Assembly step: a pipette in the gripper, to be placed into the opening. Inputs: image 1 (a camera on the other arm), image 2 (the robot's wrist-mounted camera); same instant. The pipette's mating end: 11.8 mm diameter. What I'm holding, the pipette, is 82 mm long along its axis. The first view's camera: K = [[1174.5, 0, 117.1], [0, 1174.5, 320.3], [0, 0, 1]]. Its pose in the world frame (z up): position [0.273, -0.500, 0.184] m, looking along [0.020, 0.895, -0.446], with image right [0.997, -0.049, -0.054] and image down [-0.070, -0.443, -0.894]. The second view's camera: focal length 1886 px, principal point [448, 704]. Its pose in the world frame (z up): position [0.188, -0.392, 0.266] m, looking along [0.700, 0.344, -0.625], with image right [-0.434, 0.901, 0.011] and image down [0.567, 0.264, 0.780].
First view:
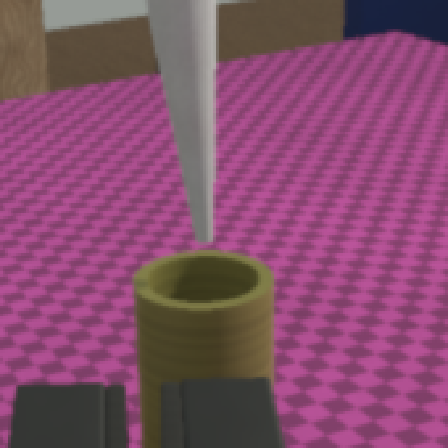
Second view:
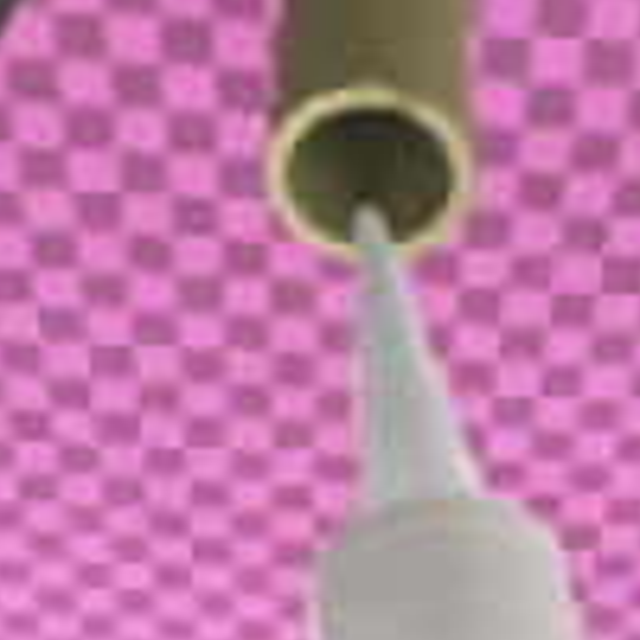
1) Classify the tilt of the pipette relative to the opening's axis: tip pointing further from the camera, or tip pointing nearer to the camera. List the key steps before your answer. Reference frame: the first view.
Tip at [204, 241]
30 mm back along its center line: [183, 20]
If it were straight, that would be at [200, 23]
The difference has a component of 5.4 px further from the camera
At about 1.72 px/mm, that's 5.4 / 1.72 = 3.1 mm
Its tail end leans asin(3.1 / 30) = 6° that way, so its tip points nearer to the camera
Final answer: Nearer

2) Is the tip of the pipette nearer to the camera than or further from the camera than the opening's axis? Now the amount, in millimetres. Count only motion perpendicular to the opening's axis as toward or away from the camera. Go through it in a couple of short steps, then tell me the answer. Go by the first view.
The first view: tip at [204, 241], opening at [203, 278]
The second view: tip at [368, 219], opening at [369, 179]
Let g be the gap along the axis, d the offset away from the first view's camera, and s the offset to the right in the first view
s ≈ 0.4 mm
In the first view it looks 5.2 mm out along the axis: 0.91 g + 0.42 d = 5.2
In the second view it looks -0.1 mm across the axis (right is positive): 0.88 d - 0.48 s = -0.1
Solving: g = 5.7 mm, d = 0.1 mm
Final answer: Further, 0.1 mm

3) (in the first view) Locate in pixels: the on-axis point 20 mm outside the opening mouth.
[199, 141]

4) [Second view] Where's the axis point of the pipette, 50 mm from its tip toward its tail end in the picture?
[441, 617]

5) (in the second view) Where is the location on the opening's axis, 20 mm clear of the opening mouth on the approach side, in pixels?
[366, 317]

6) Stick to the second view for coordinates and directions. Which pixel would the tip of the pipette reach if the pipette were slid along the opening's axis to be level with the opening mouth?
[369, 182]

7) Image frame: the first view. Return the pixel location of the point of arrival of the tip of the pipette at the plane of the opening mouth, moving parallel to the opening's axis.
[205, 278]

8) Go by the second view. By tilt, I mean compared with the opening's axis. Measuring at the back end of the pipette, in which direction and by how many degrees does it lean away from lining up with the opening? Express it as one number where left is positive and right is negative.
-7°

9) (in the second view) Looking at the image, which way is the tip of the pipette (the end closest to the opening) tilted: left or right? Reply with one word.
left
